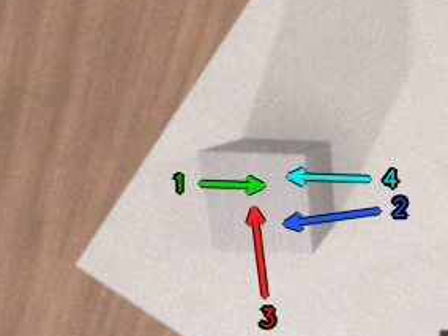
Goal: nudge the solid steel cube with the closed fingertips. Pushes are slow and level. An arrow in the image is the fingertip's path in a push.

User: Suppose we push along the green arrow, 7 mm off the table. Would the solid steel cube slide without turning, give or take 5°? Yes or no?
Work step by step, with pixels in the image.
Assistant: The push goes from (201, 183) to (261, 185).
In the image, it goes mostly right.
The center of mass is at (275, 193). Projected to the push's height, it's at (286, 185).
The push's line passes through the center of mass.
Pushing right, through the center of mass, slides it with almost no turn.
Answer: Yes
